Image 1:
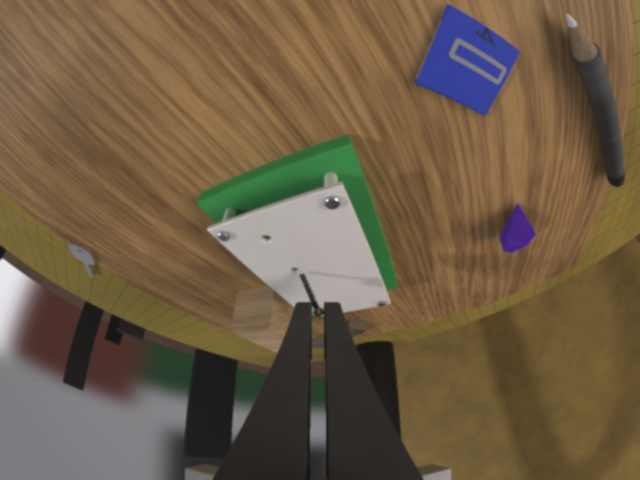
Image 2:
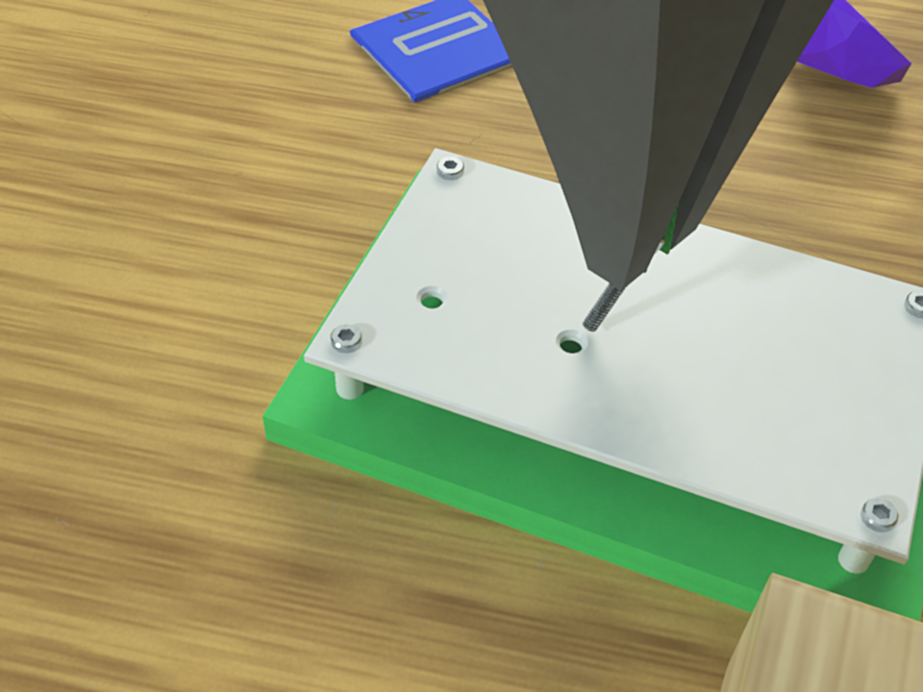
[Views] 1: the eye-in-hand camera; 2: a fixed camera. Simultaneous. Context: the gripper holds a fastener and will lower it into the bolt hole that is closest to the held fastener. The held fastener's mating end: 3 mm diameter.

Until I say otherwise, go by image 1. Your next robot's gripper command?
Swing the fastener's rear end 24.2° left and 8.4° closer to the camera, pivoting on its leading end. Move the fastener 3.6 mm left. Then push it straight in.

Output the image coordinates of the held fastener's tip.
x=301, y=274

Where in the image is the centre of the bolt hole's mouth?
x=294, y=270

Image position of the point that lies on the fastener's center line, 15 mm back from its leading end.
x=314, y=302

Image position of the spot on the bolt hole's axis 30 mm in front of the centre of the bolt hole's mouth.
x=291, y=329

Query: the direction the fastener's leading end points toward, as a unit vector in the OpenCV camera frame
[-0.40, -0.81, 0.43]

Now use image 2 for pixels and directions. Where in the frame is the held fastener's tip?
x=589, y=326

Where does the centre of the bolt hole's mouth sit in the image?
x=571, y=341

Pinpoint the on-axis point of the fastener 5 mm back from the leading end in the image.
x=603, y=306

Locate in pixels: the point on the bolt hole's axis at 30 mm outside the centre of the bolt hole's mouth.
x=591, y=217

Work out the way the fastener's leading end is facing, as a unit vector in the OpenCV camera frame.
[-0.42, 0.70, 0.58]

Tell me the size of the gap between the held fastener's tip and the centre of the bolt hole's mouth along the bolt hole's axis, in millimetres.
1.6

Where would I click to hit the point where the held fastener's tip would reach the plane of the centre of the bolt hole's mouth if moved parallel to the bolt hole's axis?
x=587, y=332

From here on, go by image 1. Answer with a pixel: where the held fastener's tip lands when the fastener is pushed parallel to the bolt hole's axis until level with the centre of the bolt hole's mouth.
x=302, y=271

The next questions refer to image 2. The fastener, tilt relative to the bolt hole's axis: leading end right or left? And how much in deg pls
21.1° left

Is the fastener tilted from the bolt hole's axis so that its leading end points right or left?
Left
